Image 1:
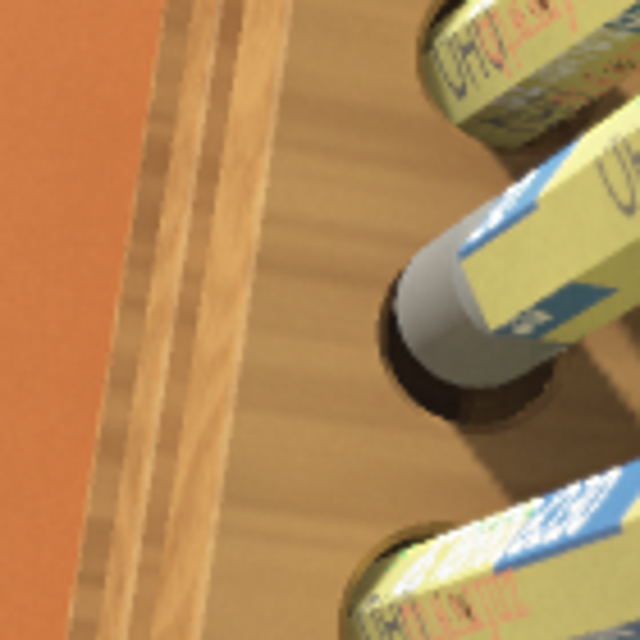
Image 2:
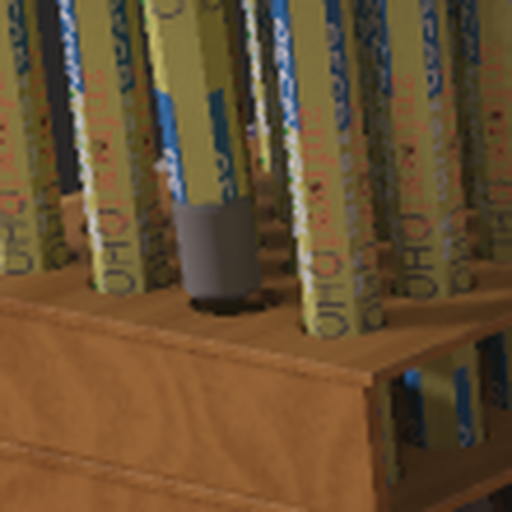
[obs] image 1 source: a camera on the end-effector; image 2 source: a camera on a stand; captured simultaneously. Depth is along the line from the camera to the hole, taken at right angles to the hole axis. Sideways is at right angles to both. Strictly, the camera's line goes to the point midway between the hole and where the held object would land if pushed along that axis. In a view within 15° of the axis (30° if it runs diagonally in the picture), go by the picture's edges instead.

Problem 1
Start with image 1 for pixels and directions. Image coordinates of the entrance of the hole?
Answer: (477, 336)
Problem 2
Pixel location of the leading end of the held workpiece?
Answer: (471, 312)
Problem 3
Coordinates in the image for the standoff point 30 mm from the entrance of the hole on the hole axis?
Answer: (621, 261)
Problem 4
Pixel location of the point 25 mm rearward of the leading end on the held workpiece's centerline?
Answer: (593, 232)
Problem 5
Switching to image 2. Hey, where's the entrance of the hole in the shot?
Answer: (237, 301)
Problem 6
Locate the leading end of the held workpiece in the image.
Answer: (224, 292)
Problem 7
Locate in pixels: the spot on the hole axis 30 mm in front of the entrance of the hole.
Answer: (213, 96)
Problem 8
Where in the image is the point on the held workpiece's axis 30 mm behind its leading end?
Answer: (194, 85)
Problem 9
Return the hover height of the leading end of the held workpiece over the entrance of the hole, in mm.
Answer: 1 mm
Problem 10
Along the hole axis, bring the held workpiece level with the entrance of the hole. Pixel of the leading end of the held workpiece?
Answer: (225, 301)
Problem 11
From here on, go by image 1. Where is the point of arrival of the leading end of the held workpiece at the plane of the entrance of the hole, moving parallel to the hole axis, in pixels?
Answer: (465, 315)
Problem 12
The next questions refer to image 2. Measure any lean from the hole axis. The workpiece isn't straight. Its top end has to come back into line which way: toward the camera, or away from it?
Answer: toward
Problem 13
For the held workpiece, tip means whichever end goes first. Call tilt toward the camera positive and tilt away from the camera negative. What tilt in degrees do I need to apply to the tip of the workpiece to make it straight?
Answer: -2°
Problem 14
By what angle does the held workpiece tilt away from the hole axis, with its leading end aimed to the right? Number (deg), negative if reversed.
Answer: 2
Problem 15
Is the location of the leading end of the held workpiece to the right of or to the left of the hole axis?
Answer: Left
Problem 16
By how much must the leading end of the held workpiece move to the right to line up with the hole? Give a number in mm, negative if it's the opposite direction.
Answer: 2
